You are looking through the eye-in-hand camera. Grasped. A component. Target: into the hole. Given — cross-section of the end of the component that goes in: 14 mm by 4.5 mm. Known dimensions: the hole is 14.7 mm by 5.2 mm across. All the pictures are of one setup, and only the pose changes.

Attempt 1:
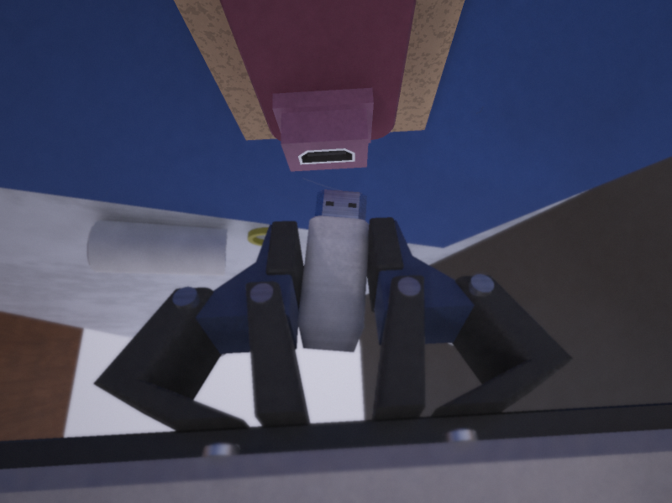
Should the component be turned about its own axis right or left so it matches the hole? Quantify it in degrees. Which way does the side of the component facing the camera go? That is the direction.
left, 3°
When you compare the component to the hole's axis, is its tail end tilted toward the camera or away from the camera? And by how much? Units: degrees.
0°
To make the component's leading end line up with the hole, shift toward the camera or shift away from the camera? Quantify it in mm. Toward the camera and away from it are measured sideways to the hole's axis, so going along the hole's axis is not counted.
toward, 1.5 mm
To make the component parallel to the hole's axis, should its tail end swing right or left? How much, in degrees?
right, 7°
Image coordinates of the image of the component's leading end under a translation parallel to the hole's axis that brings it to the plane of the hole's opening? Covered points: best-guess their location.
(340,158)

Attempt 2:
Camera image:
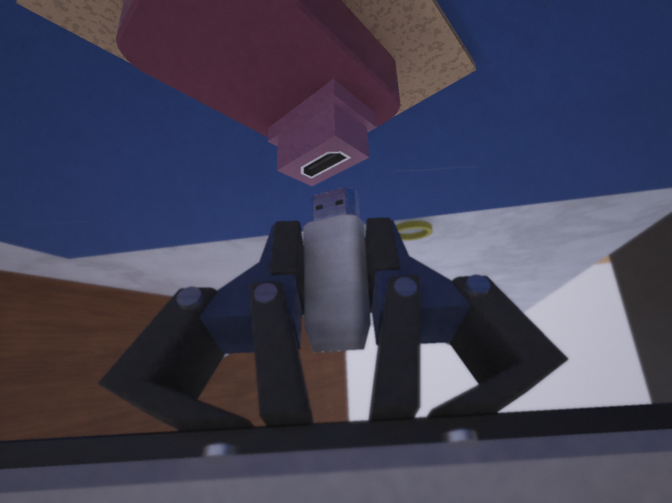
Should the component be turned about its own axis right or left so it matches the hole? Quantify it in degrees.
left, 17°
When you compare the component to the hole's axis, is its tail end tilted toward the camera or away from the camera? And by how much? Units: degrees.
0°
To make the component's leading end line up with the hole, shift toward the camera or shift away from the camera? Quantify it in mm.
toward, 0.5 mm
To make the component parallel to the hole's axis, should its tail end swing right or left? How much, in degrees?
0°
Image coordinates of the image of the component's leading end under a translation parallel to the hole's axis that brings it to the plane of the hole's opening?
(331,164)

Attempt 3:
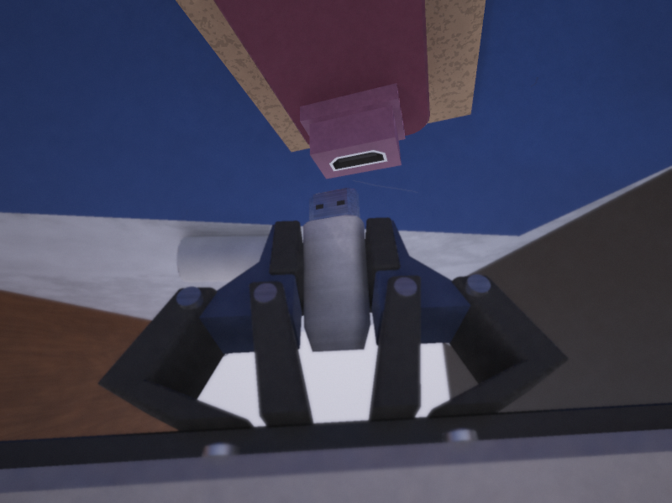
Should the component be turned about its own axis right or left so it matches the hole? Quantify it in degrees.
right, 2°
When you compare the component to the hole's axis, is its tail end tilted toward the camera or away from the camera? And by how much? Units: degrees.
0°
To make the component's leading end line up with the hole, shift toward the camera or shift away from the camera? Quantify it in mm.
toward, 1.5 mm
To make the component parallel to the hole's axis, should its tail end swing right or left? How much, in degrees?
0°
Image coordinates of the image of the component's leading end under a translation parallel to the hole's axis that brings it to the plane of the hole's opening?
(331,164)

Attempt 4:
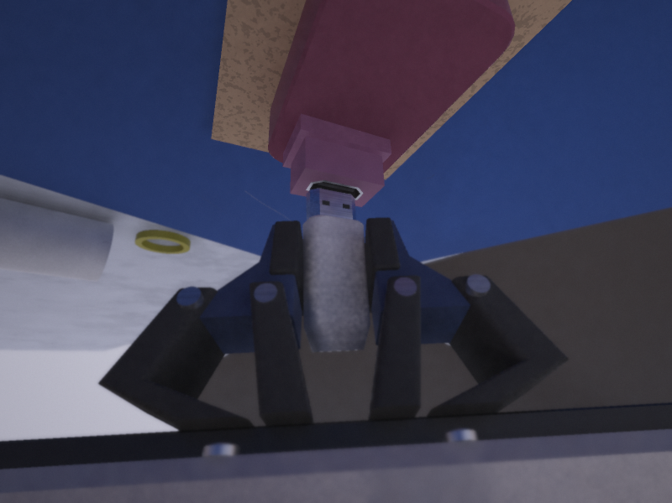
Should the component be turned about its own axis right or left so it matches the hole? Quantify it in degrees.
left, 2°
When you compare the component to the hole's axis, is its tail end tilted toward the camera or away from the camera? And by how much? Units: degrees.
away, 3°
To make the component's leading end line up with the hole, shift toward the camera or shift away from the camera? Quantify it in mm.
away, 1.1 mm
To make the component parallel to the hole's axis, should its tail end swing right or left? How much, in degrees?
left, 1°
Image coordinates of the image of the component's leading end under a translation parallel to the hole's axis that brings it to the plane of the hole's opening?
(332,187)

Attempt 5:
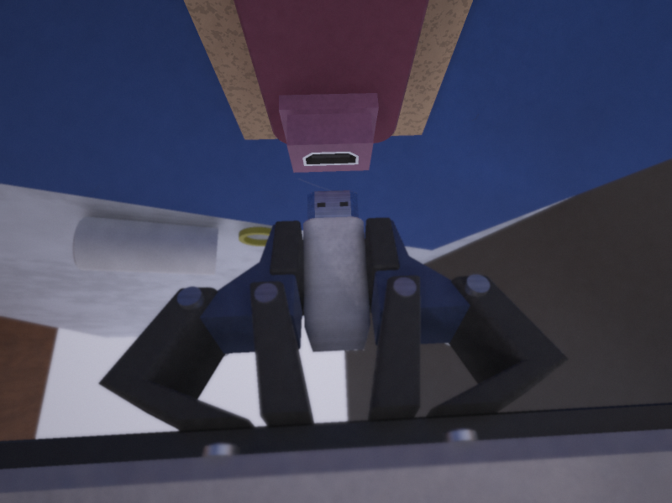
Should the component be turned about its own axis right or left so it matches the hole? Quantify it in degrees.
0°
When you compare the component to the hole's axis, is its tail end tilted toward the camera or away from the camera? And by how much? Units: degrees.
0°
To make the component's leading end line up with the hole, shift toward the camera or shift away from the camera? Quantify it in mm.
0.0 mm
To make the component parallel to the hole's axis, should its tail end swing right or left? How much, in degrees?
0°
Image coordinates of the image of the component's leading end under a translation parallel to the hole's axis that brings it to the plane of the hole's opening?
(330,158)

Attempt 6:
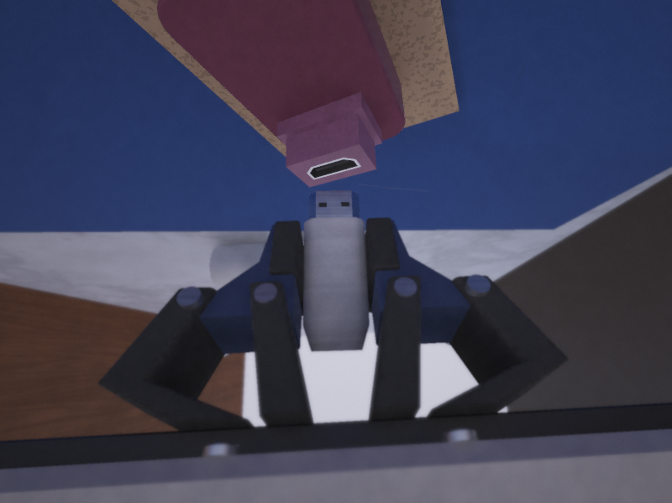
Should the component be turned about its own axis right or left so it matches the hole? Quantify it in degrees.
left, 25°
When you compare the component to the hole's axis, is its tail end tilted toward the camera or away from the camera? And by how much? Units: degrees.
0°
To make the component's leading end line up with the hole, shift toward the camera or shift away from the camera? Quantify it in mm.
away, 3.2 mm
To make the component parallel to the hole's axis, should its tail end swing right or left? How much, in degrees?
right, 1°
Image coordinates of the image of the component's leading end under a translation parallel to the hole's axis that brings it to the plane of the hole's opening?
(332,162)
